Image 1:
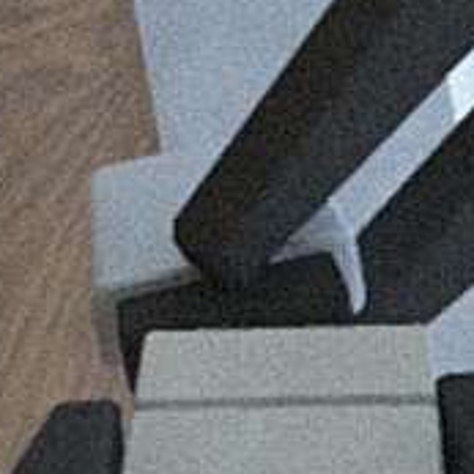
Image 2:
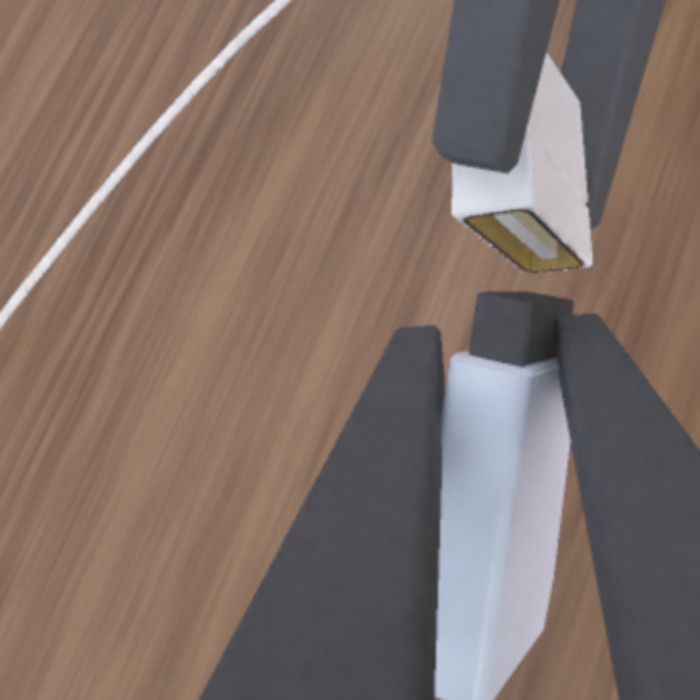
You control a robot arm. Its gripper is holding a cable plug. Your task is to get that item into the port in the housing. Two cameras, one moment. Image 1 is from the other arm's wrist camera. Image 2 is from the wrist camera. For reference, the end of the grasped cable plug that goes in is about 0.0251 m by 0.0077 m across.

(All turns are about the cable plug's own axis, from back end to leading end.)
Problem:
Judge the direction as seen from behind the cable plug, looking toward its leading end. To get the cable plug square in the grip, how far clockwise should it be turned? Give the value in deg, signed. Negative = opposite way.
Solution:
18
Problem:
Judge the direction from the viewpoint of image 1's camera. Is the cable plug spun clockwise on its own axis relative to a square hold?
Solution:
Yes
